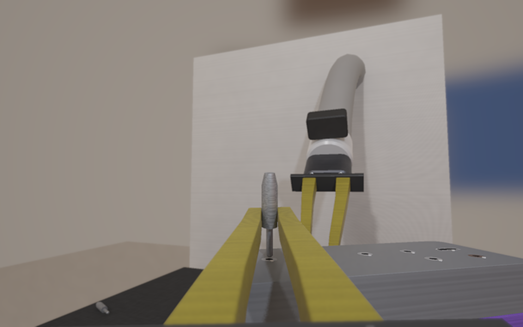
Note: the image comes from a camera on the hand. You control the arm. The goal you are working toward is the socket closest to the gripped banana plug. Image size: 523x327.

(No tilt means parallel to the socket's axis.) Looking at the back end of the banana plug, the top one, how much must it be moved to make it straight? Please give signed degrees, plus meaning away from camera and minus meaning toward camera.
+11°

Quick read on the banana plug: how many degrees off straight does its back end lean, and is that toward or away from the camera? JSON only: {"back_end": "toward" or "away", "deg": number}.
{"back_end": "toward", "deg": 11}
